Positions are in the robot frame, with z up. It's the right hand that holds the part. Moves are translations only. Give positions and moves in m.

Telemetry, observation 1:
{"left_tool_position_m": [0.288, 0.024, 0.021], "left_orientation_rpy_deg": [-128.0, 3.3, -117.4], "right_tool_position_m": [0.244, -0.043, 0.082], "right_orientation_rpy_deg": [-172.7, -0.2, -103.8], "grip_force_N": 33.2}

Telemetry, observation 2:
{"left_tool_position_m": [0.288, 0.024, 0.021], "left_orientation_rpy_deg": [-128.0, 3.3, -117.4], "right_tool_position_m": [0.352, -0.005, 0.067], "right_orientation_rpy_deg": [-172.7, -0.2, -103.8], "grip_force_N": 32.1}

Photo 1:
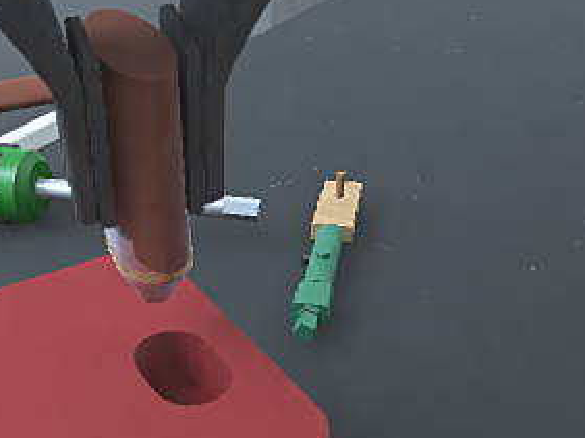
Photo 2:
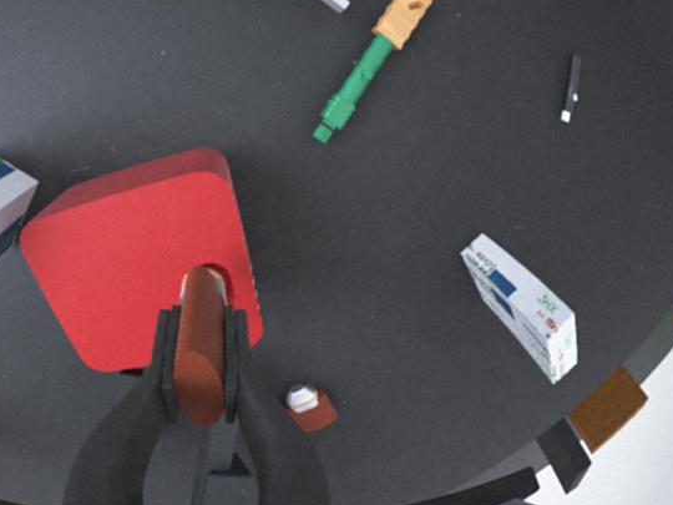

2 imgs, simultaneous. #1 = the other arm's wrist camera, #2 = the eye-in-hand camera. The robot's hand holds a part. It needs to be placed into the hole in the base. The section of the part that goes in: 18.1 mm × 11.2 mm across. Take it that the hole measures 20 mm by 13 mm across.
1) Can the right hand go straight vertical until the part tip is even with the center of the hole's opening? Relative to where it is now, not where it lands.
[0.000, 0.000, -0.010]
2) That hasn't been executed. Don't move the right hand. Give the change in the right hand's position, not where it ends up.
[0.000, 0.000, 0.000]
